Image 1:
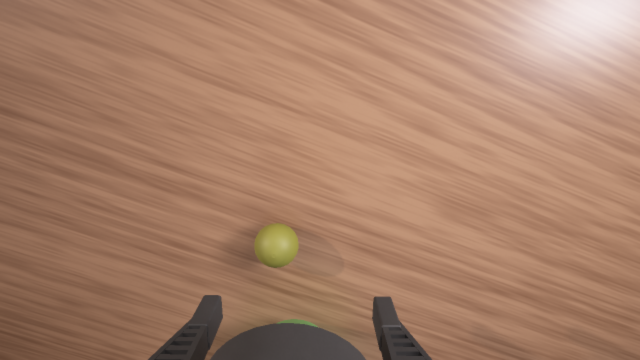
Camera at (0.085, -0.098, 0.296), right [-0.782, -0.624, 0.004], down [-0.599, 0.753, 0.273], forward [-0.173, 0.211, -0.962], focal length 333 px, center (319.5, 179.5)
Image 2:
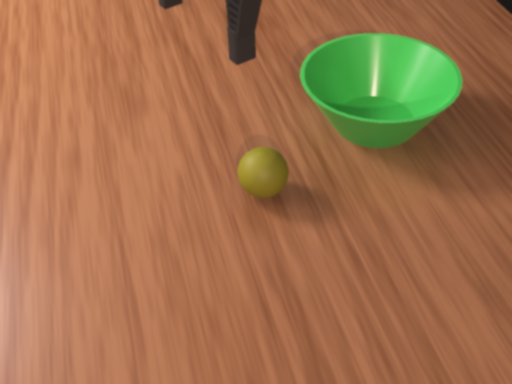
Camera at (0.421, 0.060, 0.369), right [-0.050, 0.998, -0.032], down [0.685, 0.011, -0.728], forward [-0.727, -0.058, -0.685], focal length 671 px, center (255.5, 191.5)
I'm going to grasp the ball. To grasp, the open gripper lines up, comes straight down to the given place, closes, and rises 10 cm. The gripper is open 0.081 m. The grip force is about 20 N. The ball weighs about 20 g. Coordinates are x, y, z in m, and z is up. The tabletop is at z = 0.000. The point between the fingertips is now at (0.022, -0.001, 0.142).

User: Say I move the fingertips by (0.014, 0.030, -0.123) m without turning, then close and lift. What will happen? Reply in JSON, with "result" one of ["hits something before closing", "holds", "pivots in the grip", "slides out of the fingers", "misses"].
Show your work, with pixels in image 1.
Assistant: Open fingertips: (228, 234) and (317, 235)
Their height above the table: 0.019 m
Way in: clear.
The fingers overlap it by 0.020 m from their tips.
Width at the pads: 0.038 m
Once gripped, the pads press on it about 10° from head-on.
Weight: about 20 g
Center of mass: (276, 245), 0.010 m horizontally from the middle of where it's gripped
The pads can hold that.
Answer: {"result": "holds"}

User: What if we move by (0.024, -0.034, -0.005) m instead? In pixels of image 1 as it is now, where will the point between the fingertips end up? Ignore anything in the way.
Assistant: (301, 232)

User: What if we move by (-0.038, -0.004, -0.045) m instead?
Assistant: (348, 291)

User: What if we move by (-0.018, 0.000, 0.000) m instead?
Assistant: (323, 324)

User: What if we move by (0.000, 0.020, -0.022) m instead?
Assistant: (279, 307)
